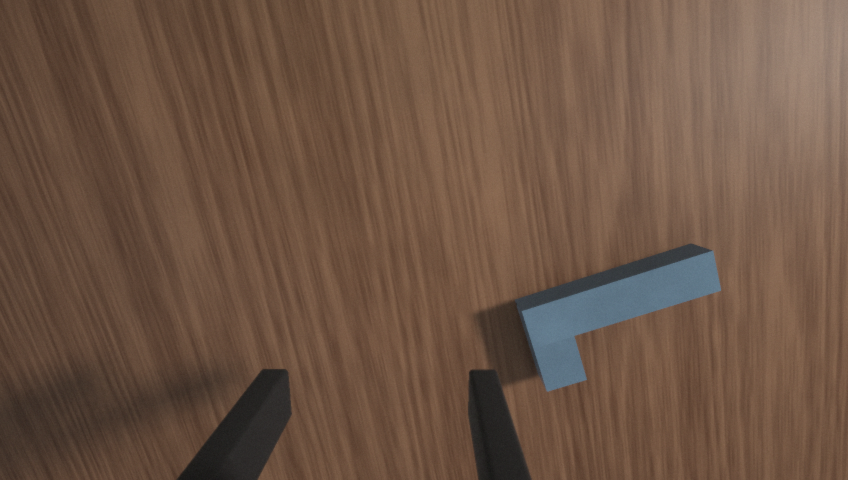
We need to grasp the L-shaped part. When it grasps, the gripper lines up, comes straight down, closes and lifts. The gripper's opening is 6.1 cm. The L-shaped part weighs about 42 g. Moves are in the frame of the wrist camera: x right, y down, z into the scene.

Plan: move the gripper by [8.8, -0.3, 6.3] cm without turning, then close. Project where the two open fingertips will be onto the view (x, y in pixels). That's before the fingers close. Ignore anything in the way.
[508, 337] and [629, 337]

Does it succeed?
No

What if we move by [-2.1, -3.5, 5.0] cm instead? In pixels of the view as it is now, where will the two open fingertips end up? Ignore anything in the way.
[281, 276] and [411, 276]

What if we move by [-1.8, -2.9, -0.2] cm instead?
[235, 310] and [416, 310]

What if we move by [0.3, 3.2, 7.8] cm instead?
[344, 396] and [457, 397]

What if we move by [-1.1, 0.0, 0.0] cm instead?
[257, 392] and [435, 392]
